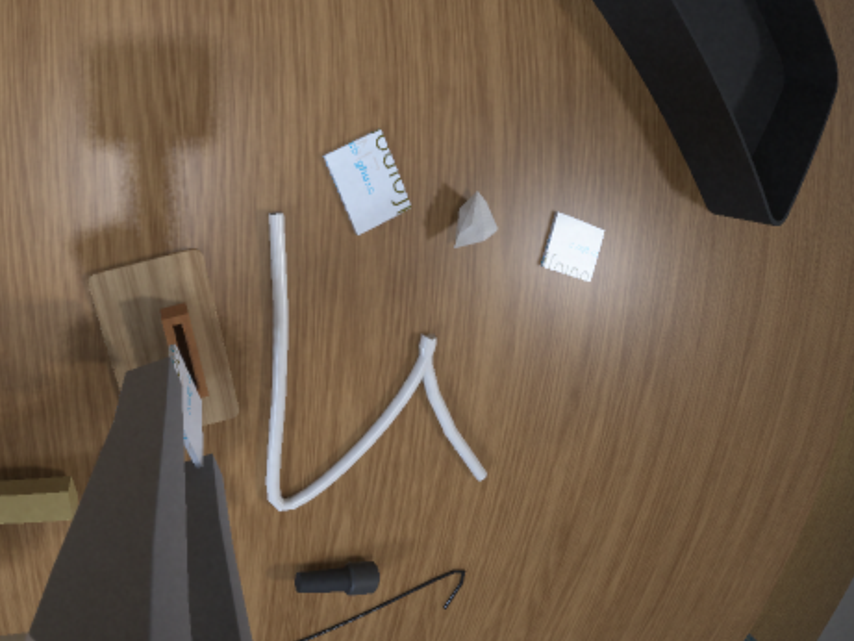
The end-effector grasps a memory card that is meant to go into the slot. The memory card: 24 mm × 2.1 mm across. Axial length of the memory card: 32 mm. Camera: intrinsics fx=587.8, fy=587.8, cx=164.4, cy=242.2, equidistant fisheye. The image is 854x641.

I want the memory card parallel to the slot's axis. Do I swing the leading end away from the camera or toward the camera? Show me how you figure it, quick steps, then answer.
If it were straight, the memory card would be seen about 23° from end-on
It's seen about 35° from end-on
Its back end leans 35 - 23 = 12° away from the camera, so its leading end points toward the camera
Answer: away
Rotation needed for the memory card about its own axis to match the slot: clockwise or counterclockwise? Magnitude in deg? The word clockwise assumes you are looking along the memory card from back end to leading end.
8° clockwise
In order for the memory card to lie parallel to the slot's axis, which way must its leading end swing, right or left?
left
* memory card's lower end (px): [185, 373]
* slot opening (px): [185, 359]
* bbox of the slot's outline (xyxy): [172, 323, 198, 392]
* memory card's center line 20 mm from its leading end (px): [185, 412]
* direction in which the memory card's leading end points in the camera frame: [0.04, -0.37, 0.93]
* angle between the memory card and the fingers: 8°
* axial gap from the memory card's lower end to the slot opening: 12.4 mm
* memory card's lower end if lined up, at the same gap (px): [188, 372]
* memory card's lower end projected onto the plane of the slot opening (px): [183, 360]
